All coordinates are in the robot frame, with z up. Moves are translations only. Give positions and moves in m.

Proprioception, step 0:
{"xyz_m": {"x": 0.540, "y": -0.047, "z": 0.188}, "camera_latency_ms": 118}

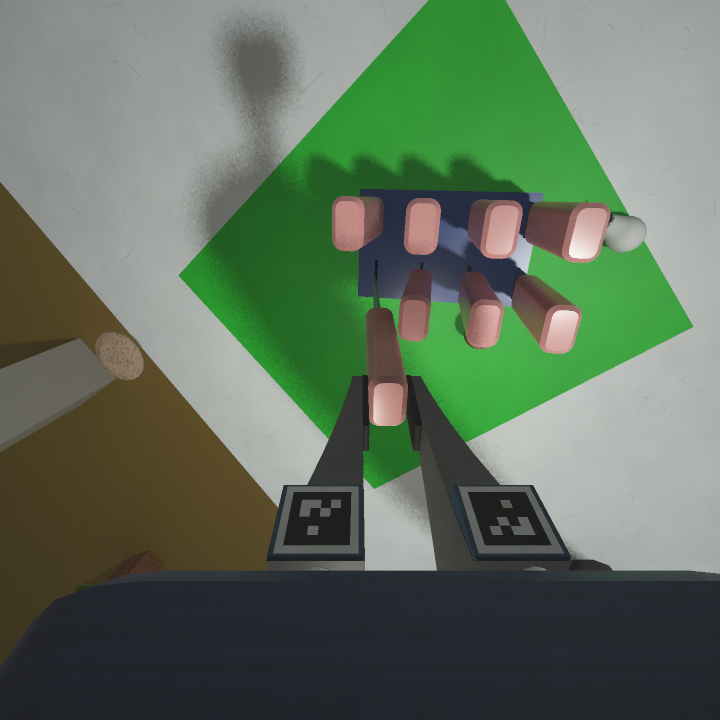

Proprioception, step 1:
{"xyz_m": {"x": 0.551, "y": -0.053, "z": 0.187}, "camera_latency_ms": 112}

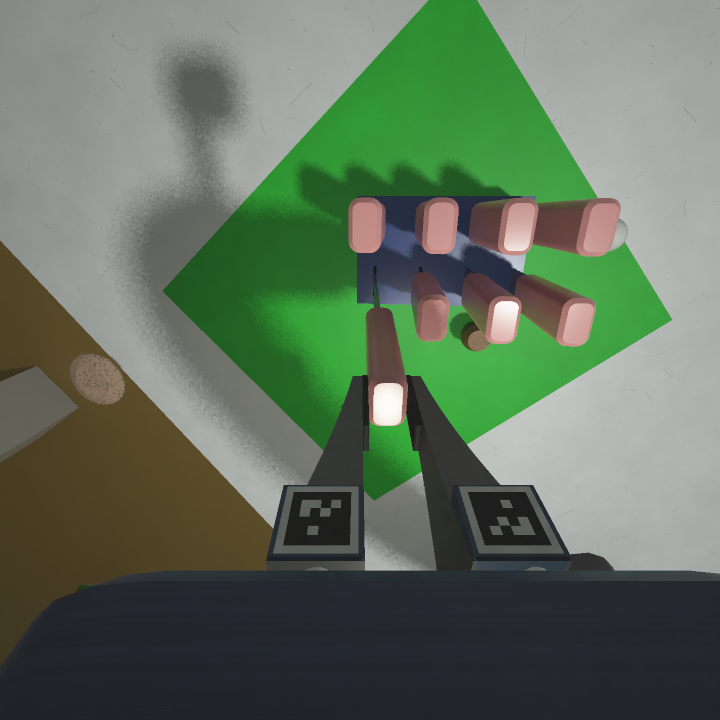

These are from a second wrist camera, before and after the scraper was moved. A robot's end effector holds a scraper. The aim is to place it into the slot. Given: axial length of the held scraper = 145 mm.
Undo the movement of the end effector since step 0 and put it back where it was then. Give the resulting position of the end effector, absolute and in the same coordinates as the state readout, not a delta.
{"x": 0.540, "y": -0.047, "z": 0.188}
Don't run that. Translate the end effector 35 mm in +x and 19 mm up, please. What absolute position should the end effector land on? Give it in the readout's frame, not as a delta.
{"x": 0.586, "y": -0.053, "z": 0.206}
